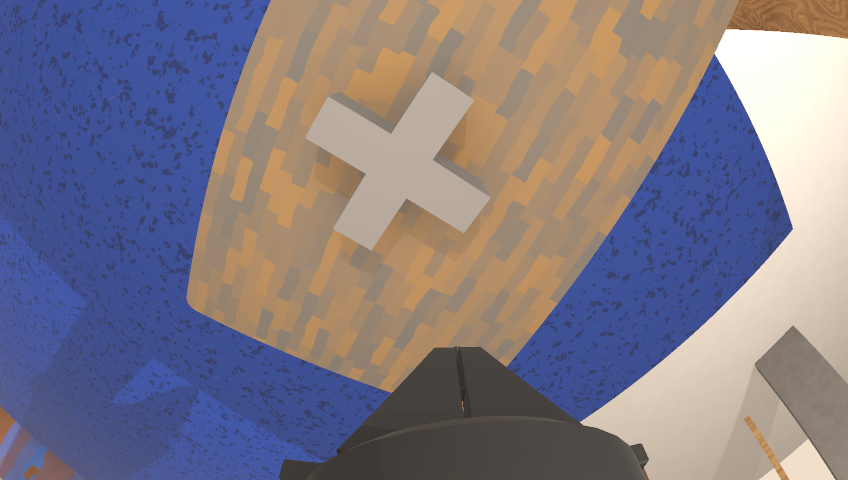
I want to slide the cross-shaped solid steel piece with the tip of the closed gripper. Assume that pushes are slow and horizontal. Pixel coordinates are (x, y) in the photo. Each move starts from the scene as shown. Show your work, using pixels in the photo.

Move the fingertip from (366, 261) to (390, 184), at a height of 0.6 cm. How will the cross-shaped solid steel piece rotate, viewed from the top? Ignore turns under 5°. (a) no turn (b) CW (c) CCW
Center of mass: (400, 159)
Looking along the push, its line passes 0.1 cm left of the center of mass.
That leaves almost no lever to turn it.
Answer: a

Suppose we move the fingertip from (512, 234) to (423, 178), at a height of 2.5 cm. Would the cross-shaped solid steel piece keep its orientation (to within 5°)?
Center of mass: (400, 159)
Looking along the push, its line passes 0.1 cm right of the center of mass.
That leaves almost no lever to turn it.
Answer: Yes

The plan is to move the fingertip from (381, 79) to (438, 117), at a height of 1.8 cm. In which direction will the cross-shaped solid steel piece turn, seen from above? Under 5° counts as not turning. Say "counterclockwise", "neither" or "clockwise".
Center of mass: (400, 159)
Looking along the push, its line passes 3.1 cm left of the center of mass.
Pushing on the left turns it clockwise.
Answer: clockwise

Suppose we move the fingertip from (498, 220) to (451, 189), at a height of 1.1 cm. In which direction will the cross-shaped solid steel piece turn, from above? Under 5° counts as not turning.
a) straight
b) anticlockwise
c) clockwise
Center of mass: (400, 159)
The line of the push goes through the center of mass.
That leaves almost no lever to turn it.
Answer: a

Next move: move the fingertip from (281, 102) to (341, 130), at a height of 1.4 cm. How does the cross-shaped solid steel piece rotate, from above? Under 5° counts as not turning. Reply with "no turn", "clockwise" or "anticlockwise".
Center of mass: (400, 159)
The line of the push goes through the center of mass.
That leaves almost no lever to turn it.
Answer: no turn
